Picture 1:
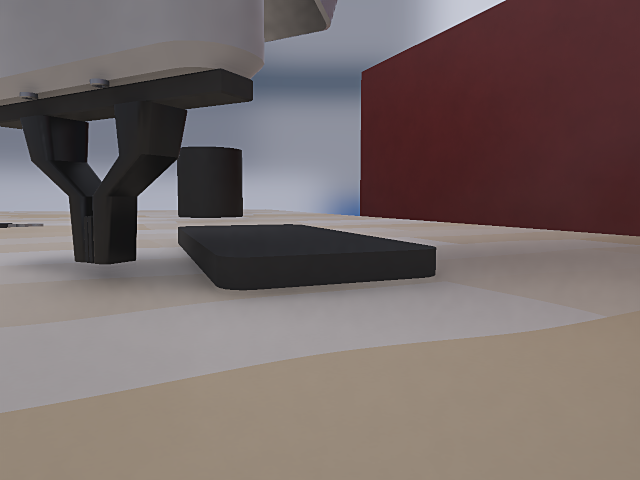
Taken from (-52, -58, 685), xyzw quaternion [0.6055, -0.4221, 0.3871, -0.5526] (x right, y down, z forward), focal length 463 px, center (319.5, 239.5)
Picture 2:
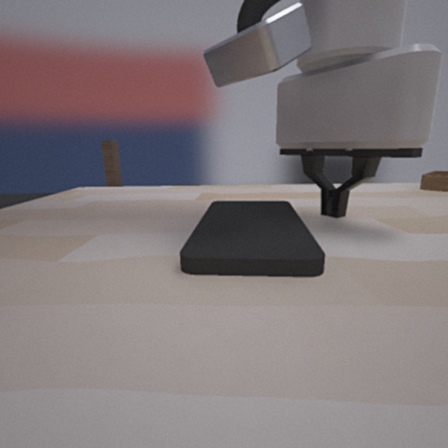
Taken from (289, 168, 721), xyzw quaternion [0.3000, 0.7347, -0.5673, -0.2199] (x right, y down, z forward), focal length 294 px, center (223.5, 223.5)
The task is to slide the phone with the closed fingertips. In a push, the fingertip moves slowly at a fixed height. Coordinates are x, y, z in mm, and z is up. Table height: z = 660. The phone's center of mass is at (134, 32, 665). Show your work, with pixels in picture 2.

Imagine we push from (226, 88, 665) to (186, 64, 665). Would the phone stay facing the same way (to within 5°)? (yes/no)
Center of mass: (250, 225)
Path: (200, 298) to (231, 255)
Looking along the push, its line passes 2 mm right of the center of mass.
That leaves almost no lever to turn it.
Answer: yes
